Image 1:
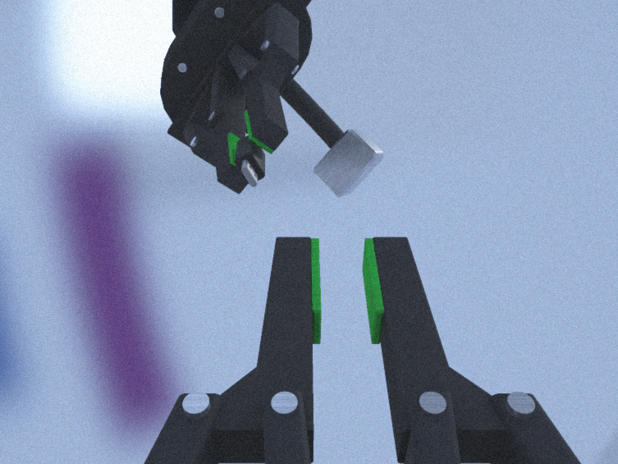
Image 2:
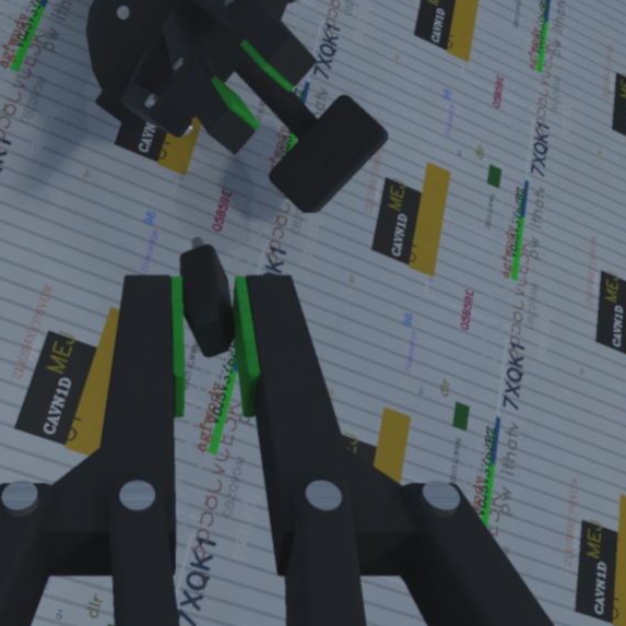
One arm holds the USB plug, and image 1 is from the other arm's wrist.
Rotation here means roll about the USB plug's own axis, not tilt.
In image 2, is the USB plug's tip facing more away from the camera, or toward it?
away
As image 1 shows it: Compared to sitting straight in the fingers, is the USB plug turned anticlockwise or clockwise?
clockwise
